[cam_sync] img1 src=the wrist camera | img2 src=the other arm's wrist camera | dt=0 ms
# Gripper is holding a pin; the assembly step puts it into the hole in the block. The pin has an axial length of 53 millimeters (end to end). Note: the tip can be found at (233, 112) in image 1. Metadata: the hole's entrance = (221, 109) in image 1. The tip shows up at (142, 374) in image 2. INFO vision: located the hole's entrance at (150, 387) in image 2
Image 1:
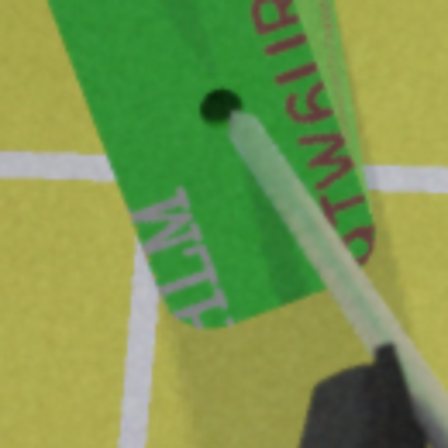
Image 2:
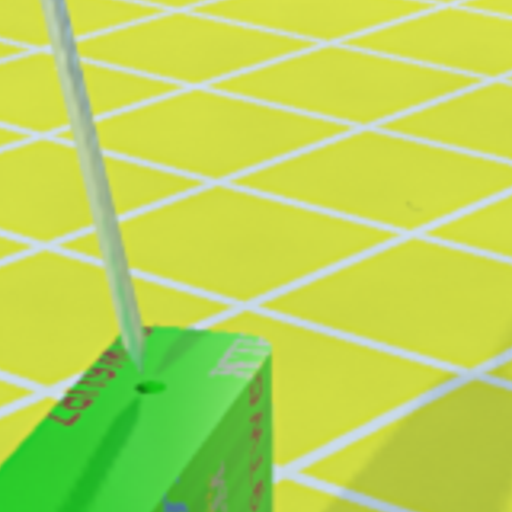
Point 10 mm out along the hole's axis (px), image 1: (224, 178)
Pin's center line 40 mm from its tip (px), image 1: (430, 407)
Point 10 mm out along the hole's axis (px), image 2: (147, 276)
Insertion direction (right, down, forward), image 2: [-0.02, 0.90, 0.43]
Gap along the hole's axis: 1.1 mm
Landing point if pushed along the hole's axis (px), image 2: (142, 386)
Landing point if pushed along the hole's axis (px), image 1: (232, 105)
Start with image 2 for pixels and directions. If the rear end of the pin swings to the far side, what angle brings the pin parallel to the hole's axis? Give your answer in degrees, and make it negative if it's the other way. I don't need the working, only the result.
-5.3
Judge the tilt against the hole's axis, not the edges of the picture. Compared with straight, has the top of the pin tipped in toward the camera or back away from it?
It has tipped 5.3 degrees back away from the camera.
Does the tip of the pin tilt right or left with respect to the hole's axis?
Right
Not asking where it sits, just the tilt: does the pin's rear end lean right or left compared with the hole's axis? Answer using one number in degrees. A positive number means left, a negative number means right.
+10.9
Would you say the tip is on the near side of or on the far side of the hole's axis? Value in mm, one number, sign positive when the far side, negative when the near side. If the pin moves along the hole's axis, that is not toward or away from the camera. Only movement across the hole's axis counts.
+0.3
